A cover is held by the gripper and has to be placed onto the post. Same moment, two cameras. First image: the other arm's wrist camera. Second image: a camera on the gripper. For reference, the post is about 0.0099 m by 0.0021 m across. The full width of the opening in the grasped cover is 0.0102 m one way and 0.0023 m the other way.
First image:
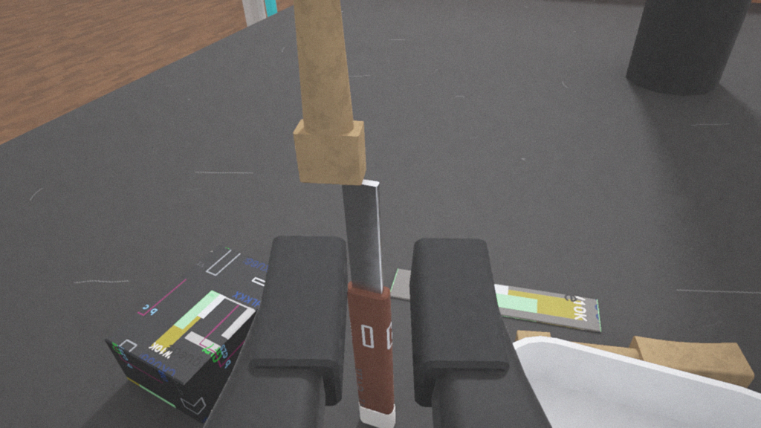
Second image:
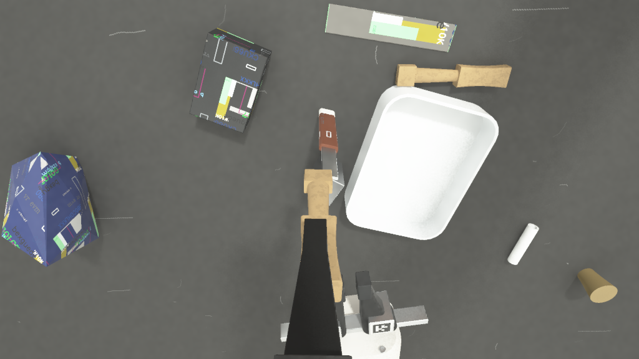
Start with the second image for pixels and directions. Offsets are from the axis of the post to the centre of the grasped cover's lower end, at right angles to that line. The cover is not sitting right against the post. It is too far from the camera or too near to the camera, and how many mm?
Too near to the camera, by 2 mm.

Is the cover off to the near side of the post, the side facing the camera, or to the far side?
near

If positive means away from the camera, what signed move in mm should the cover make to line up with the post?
+2 mm

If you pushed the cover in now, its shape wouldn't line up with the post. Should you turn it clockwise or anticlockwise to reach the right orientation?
Turn it clockwise.

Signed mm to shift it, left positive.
-7 mm

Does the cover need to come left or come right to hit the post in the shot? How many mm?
Right, 7 mm
